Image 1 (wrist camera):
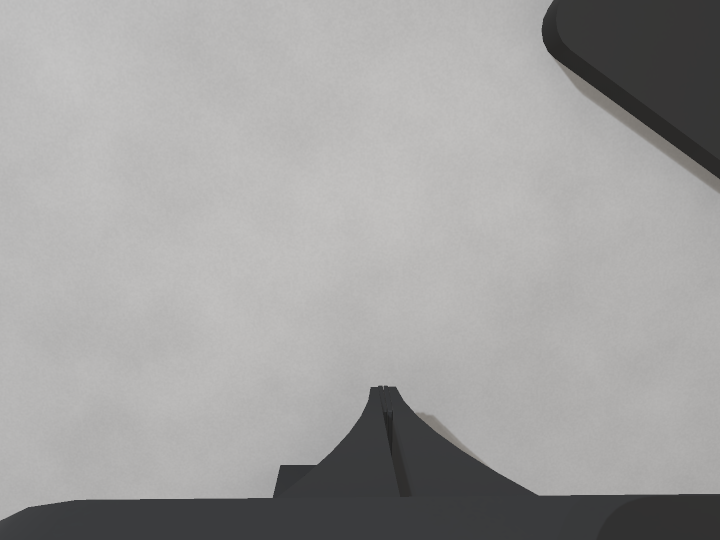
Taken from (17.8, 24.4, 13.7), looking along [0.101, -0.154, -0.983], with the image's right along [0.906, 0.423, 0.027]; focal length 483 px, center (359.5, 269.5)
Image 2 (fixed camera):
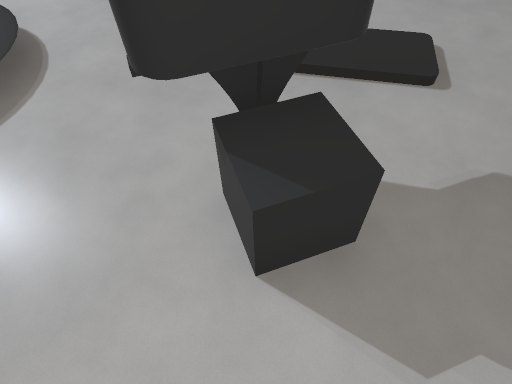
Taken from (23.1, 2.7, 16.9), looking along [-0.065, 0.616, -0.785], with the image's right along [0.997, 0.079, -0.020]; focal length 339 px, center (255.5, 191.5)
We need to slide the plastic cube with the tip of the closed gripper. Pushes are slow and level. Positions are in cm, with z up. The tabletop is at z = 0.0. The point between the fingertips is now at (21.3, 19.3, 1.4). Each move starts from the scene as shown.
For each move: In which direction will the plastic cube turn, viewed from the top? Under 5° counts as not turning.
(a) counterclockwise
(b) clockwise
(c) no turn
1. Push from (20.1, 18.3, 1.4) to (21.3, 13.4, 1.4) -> a
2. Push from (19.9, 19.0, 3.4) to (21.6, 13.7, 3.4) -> a
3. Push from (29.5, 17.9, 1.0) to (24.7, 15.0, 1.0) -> c
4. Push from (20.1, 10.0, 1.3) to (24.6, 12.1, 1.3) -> a
